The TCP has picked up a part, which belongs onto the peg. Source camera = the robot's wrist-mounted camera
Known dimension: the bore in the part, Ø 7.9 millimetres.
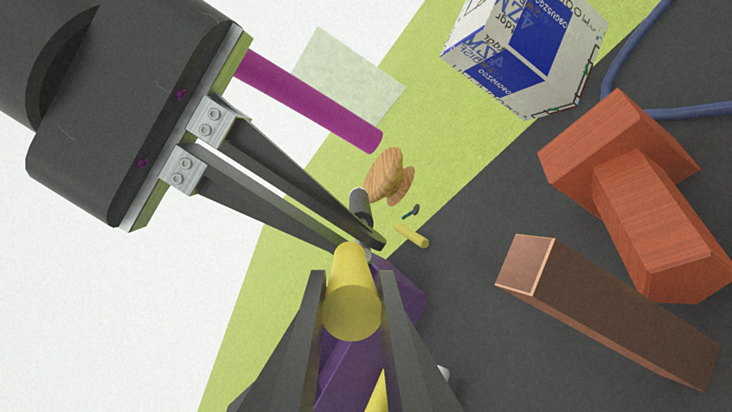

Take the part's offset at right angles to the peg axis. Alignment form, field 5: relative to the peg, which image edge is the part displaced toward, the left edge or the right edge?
Left edge

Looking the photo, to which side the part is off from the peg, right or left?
Left

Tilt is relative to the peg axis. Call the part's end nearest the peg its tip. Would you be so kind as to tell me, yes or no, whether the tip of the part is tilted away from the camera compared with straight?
No
